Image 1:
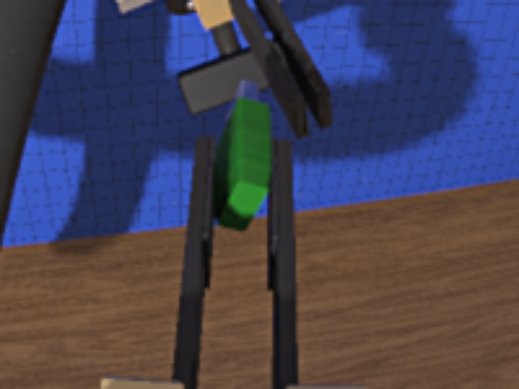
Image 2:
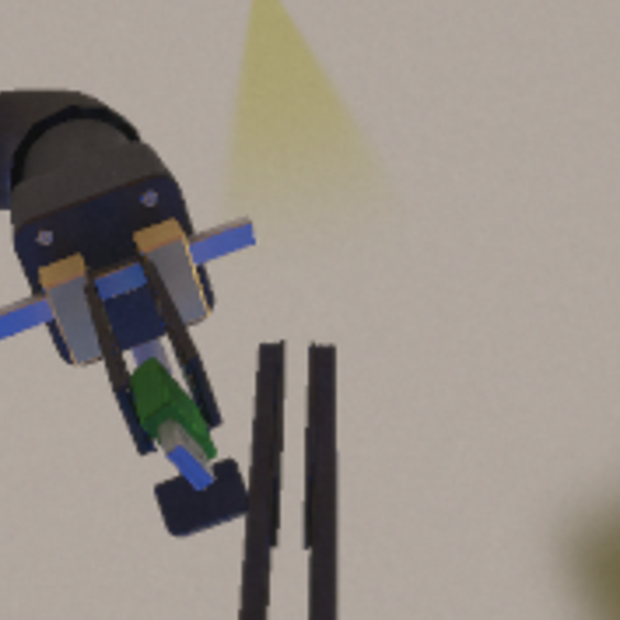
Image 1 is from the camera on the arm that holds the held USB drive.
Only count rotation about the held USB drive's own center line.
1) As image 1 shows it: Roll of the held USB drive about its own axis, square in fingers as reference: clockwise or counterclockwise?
Clockwise
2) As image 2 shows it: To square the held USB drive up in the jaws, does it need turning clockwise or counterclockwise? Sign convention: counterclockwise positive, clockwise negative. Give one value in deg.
-19
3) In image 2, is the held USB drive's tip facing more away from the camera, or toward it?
Toward
